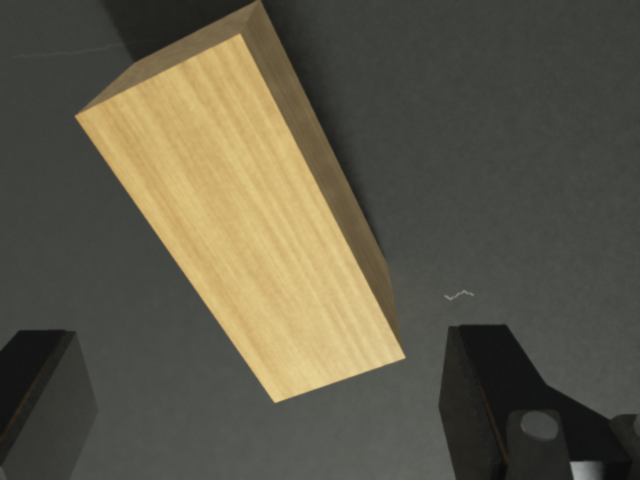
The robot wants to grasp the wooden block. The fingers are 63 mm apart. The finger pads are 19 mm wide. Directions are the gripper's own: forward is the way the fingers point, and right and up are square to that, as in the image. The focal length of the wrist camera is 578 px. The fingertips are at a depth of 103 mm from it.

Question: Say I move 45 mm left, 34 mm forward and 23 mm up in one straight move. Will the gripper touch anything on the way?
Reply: Yes.

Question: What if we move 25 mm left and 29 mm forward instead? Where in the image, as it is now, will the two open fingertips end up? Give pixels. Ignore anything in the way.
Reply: (21, 280) and (305, 276)
